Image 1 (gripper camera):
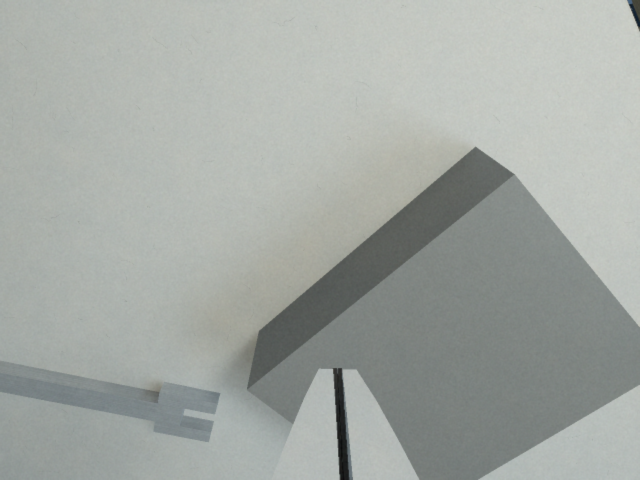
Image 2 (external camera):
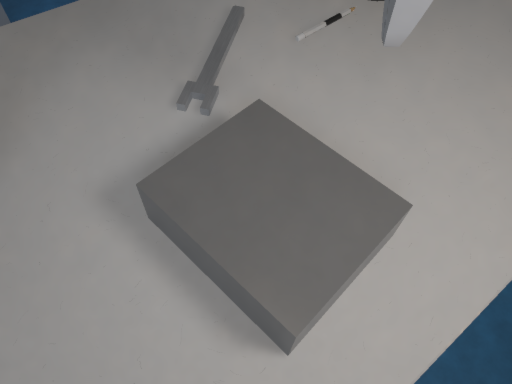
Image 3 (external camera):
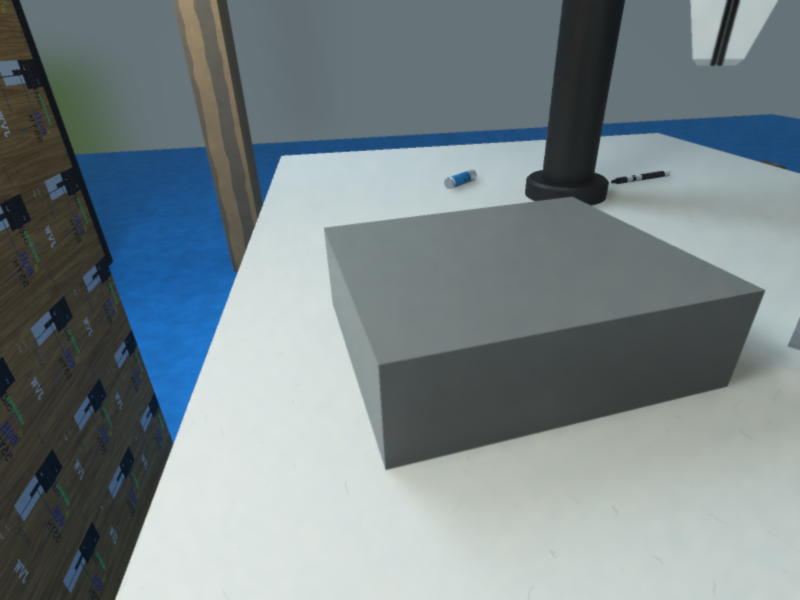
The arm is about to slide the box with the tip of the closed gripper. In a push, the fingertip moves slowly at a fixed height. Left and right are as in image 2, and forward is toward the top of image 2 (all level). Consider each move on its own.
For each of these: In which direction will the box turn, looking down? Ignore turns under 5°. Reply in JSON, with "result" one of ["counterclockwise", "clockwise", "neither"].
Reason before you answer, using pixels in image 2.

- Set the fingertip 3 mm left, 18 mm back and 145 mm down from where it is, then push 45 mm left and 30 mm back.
Center of mass: [271, 211]
Path: [347, 173] to [307, 196]
Looking along the push, its line passes 2 mm right of the center of mass.
That leaves almost no lever to turn it.
Answer: {"result": "neither"}

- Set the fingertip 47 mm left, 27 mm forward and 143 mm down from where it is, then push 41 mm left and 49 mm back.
Center of mass: [271, 211]
Path: [303, 139] to [268, 174]
Looking along the push, its line passes 36 mm right of the center of mass.
Pushing on the right turns it counterclockwise.
Answer: {"result": "counterclockwise"}

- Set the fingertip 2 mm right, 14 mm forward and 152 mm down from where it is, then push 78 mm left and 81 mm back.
Center of mass: [271, 211]
Path: [346, 154] to [279, 215]
The line of the push goes through the center of mass.
That leaves almost no lever to turn it.
Answer: {"result": "neither"}

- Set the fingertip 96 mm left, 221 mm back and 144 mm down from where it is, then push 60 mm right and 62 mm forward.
Center of mass: [271, 211]
Path: [260, 383] to [329, 304]
Looking along the push, its line passes 92 mm right of the center of mass.
Pushing on the right turns it counterclockwise.
Answer: {"result": "counterclockwise"}

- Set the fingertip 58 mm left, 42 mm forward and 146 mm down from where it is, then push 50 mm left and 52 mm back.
Center of mass: [271, 211]
Path: [292, 131] to [248, 166]
Looking along the push, its line passes 62 mm right of the center of mass.
Pushing on the right turns it counterclockwise.
Answer: {"result": "counterclockwise"}
